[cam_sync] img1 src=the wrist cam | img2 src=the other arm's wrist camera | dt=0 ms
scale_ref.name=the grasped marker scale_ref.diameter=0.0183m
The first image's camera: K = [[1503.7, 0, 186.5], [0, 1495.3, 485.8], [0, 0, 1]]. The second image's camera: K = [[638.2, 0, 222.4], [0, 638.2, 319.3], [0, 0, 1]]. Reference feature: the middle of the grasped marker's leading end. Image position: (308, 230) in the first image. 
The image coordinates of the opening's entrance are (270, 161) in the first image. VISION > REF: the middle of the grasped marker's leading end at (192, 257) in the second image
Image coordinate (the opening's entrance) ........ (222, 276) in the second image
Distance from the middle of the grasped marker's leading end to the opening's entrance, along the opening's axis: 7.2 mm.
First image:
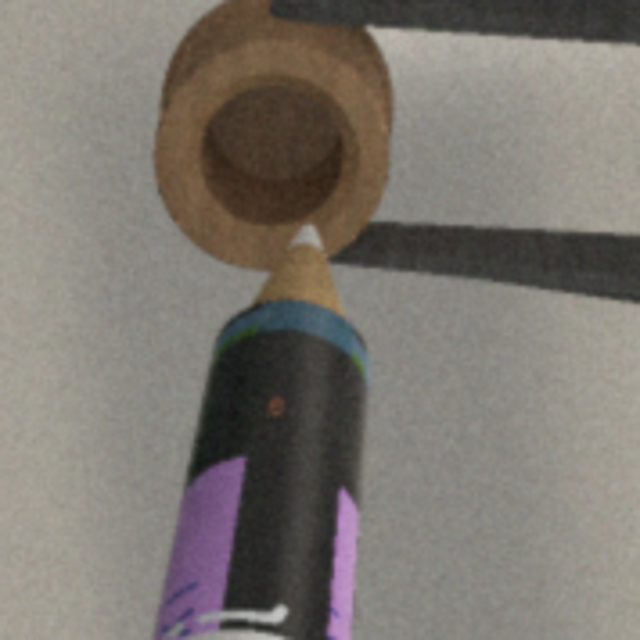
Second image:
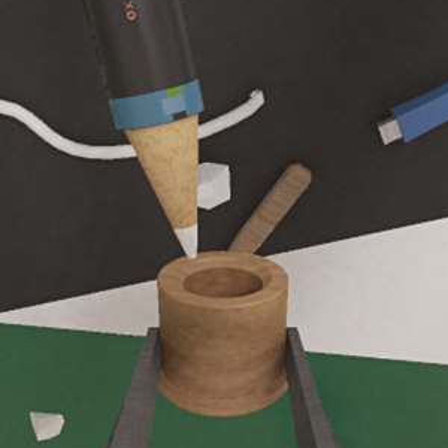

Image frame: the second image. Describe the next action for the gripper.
Swing the grasped marker's rear end 11° to the right and 3° toward the viewer, pivoting on its leading end. Shift the grasped marker 6.9 mm to the right and 5.3 mm away from the viewer. Then push it straight in.
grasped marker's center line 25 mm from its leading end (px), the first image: (293, 339)
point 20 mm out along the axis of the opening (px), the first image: (265, 210)
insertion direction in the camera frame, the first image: [0.08, -0.48, 0.87]
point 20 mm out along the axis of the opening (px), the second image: (222, 194)
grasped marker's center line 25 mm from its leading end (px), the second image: (166, 145)
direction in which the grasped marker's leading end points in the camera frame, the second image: [0.19, 0.88, 0.43]
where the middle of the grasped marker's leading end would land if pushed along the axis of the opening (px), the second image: (193, 286)
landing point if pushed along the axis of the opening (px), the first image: (308, 213)

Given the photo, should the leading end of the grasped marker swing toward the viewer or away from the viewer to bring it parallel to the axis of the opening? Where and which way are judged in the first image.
away

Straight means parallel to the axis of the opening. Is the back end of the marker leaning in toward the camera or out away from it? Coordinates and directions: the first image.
away

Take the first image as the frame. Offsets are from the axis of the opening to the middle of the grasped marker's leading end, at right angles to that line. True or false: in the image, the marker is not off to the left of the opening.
True

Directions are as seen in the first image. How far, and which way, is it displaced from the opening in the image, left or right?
5.5 mm right

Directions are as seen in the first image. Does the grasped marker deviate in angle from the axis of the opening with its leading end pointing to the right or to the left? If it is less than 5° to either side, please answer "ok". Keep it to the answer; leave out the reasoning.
ok

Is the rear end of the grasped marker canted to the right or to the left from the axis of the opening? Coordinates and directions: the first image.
left
